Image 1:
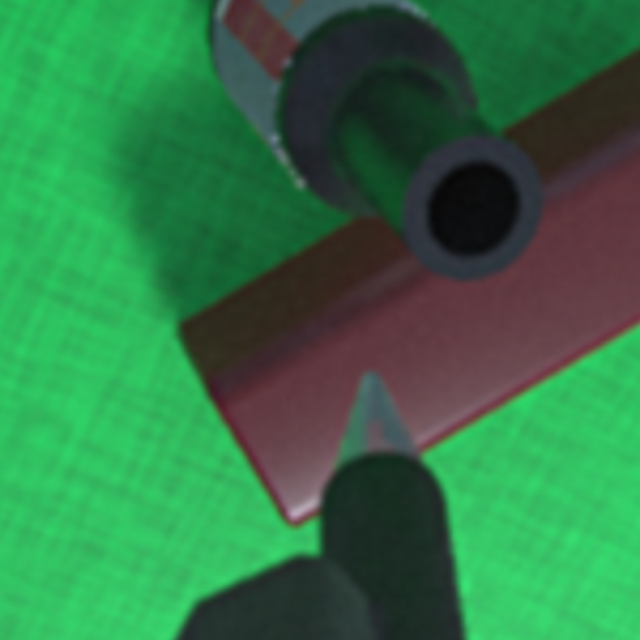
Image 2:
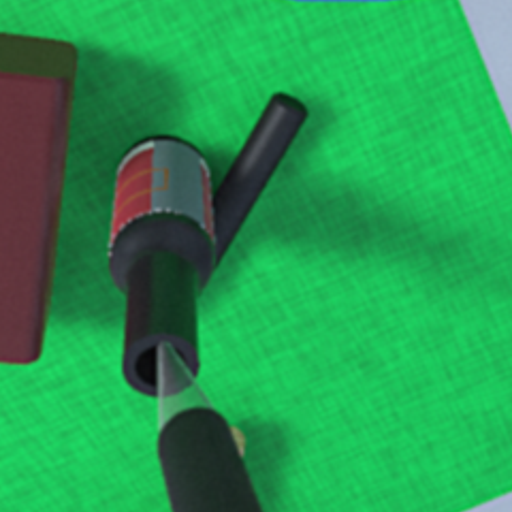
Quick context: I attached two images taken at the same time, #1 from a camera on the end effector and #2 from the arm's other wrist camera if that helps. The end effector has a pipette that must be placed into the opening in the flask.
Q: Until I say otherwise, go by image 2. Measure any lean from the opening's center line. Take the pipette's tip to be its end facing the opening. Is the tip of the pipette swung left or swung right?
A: It's swung left.
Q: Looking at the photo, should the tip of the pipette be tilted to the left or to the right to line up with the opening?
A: To the right.
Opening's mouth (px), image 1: (473, 209)
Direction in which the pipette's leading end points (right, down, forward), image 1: [-0.04, -0.52, 0.85]
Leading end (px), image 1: (372, 381)
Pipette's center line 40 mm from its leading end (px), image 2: (206, 478)
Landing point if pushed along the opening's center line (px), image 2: (165, 285)
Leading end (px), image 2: (164, 347)
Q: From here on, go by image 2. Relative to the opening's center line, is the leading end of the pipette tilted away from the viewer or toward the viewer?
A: Away
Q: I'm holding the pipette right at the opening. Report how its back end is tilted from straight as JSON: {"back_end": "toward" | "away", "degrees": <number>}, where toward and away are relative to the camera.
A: {"back_end": "toward", "degrees": 10.7}
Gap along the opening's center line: 19.2 mm
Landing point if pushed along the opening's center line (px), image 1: (325, 315)
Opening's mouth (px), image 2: (160, 366)
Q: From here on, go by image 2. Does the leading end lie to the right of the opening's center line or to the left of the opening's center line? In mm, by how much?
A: Right, 0.7 mm
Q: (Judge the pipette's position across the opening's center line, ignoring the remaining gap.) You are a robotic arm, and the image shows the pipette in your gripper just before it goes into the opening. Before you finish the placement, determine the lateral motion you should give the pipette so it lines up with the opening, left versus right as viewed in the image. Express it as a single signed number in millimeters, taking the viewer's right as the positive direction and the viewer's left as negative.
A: -0.7 mm
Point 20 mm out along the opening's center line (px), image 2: (159, 436)
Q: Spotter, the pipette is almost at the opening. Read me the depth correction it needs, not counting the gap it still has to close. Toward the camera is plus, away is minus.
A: -19.6 mm
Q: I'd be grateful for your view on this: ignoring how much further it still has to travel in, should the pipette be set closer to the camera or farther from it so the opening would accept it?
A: farther
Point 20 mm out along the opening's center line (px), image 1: (534, 270)
